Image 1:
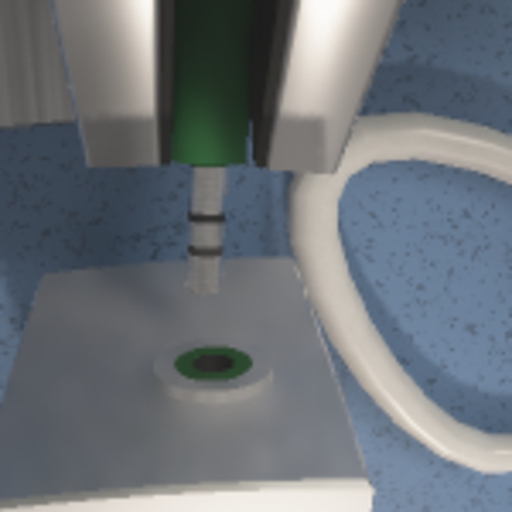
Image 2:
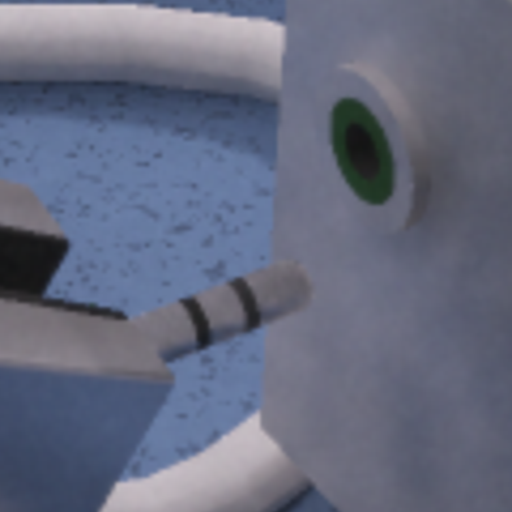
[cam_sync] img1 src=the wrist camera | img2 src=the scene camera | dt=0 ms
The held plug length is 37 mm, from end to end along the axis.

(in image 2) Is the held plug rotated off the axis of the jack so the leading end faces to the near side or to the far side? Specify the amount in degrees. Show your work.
If it were straight, the held plug would be seen about 63° from end-on
It's seen about 70° from end-on
Its rear end leans 70 - 63 = 7° to the far side, so its leading end points to the near side
Final answer: Near side, 7 deg

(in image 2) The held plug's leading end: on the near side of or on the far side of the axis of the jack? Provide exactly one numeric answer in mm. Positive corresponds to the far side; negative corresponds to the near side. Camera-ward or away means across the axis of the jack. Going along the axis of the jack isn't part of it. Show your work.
Image 2: leading end at (304, 280), jack at (362, 151)
Image 1: leading end at (204, 291), jack at (213, 363)
Let g be the gap along the axis, d the offset away from image 2's camera, and s the offset downward in image 2
s ≈ 6.5 mm
In image 2 it looks 6.4 mm out along the axis: 0.87 g + 0.48 d - 0.01 s = 6.4
In image 1 it looks -0.5 mm across the axis (right is positive): 0.7 d - 0.72 s = -0.5
Solving: g = 4.1 mm, d = 6.0 mm
Final answer: 6.0

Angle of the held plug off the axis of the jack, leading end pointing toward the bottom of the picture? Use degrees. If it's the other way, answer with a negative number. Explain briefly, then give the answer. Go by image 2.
Leading end at (304, 280)
10 mm back along its center line: (166, 334)
If it were straight, that would be at (173, 332)
The difference has a component of 0.1 px toward the bottom of the picture
At about 15.83 px/mm, that's 0.1 / 15.83 = 0.0 mm
Its rear end leans asin(0.0 / 10) = 0° that way
Final answer: 0
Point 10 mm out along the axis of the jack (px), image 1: (208, 268)
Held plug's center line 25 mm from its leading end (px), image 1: (211, 52)
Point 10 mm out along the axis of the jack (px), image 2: (230, 199)
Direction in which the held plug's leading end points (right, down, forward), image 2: [0.86, -0.29, 0.42]
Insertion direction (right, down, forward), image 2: [0.81, -0.27, 0.52]
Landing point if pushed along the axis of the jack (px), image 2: (356, 260)
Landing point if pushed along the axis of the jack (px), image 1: (206, 325)

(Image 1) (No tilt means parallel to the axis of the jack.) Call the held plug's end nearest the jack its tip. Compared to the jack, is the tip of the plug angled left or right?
Left.

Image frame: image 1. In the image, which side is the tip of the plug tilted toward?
Left
